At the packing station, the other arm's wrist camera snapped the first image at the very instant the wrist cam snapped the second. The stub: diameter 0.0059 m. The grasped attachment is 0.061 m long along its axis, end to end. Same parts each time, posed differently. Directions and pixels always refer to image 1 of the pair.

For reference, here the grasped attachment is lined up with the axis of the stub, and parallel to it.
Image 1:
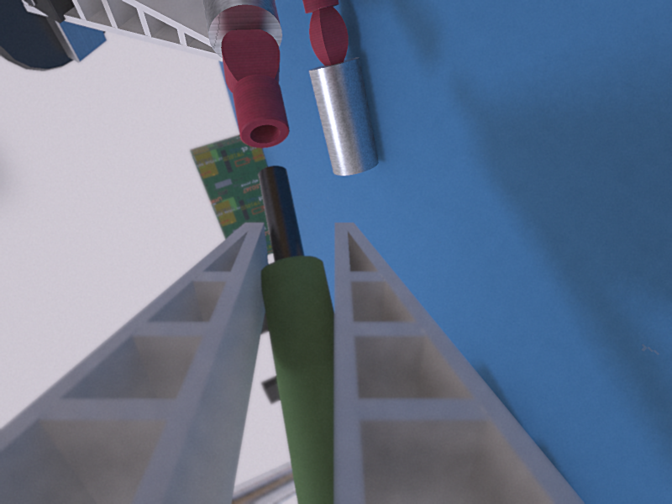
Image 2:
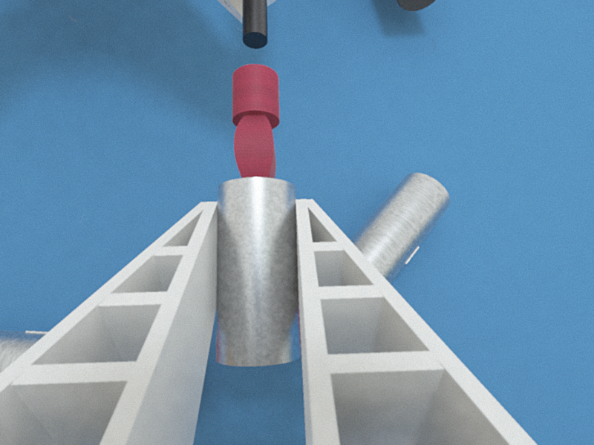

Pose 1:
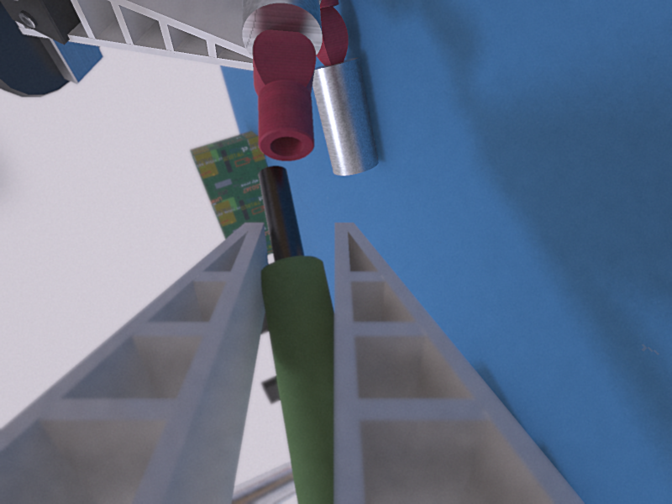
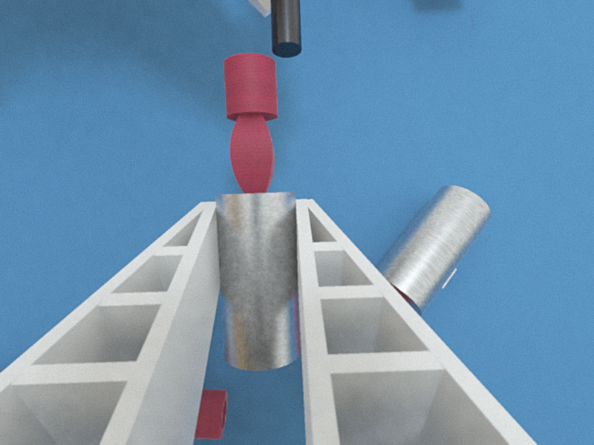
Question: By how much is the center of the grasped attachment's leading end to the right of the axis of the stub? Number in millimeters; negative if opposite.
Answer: +3.7
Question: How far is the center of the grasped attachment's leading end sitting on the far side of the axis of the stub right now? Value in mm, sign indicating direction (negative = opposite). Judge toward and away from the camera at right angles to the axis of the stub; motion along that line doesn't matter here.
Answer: -7.2
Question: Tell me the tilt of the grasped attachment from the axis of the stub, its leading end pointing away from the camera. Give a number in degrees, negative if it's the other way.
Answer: -2
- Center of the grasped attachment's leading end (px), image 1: (286, 146)
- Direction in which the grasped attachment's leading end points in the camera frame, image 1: [0.07, 0.94, -0.33]
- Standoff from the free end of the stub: 0.9 mm
